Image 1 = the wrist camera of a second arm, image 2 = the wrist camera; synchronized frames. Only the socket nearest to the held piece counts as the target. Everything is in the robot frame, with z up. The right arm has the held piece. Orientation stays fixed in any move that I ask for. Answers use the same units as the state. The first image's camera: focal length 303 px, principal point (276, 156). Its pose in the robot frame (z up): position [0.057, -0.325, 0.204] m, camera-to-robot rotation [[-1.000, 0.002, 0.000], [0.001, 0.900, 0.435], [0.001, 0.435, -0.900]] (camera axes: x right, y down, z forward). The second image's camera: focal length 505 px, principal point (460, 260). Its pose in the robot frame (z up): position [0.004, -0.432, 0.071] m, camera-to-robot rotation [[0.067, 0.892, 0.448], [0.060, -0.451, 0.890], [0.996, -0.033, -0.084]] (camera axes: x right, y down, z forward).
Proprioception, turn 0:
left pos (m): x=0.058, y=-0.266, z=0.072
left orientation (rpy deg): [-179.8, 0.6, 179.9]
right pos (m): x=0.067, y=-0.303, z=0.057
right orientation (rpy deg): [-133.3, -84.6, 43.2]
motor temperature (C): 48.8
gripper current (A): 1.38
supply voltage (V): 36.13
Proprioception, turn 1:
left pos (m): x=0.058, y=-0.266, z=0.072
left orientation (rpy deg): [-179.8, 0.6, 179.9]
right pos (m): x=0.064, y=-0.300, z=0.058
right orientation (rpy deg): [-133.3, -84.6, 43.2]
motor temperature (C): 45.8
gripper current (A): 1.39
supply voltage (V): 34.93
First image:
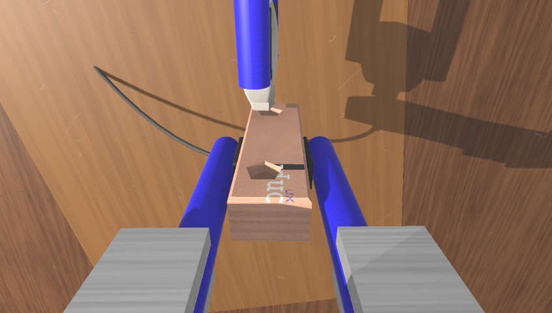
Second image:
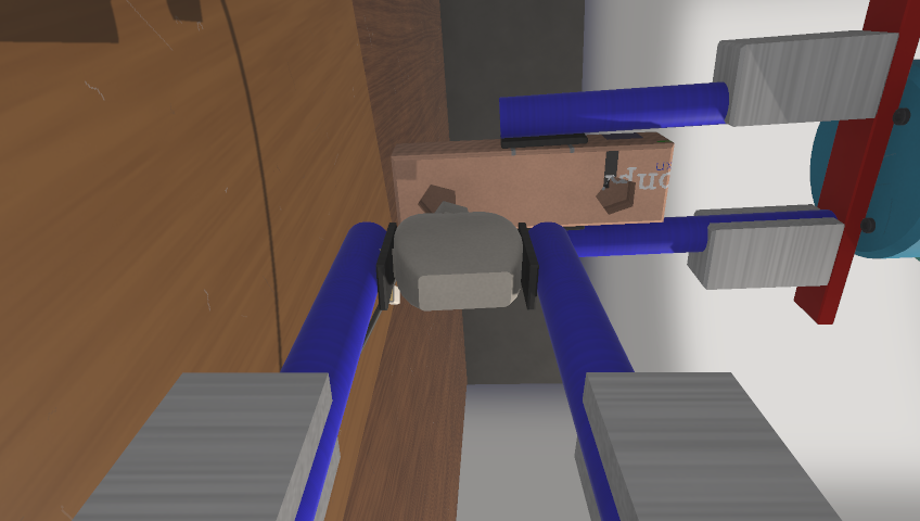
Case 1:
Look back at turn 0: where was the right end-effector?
x=0.067, y=-0.303, z=0.057
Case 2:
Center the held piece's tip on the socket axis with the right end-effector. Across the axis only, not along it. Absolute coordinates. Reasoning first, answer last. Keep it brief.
Now at x=0.064, y=-0.300, z=0.058
Move by x=-0.004, y=0.000, z=-0.003
x: 0.064 - 0.004 = 0.060
y: -0.300 + 0.000 = -0.300
z: 0.058 - 0.003 = 0.055
Final answer: x=0.060, y=-0.300, z=0.055
